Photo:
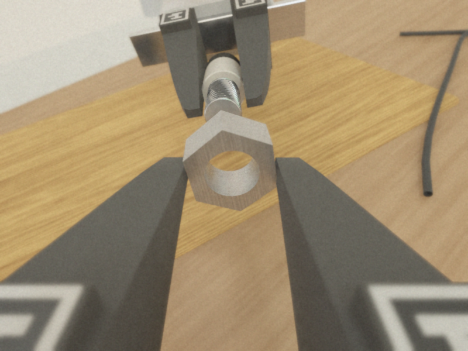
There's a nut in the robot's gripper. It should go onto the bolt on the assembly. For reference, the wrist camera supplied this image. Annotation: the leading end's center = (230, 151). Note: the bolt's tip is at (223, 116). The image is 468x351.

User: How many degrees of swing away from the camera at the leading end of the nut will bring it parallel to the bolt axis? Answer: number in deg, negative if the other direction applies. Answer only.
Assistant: 1
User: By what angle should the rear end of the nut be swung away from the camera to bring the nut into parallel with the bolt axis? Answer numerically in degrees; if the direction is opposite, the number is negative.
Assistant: -1
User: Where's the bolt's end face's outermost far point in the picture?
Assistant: (223, 132)
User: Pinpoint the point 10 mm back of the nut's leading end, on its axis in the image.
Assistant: (231, 167)
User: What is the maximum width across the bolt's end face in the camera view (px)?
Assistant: 35 px
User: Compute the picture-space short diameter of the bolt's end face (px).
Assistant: 33 px
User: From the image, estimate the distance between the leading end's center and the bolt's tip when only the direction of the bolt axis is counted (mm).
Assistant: 28.4 mm
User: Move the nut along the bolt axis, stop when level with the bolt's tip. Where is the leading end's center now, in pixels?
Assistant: (229, 116)
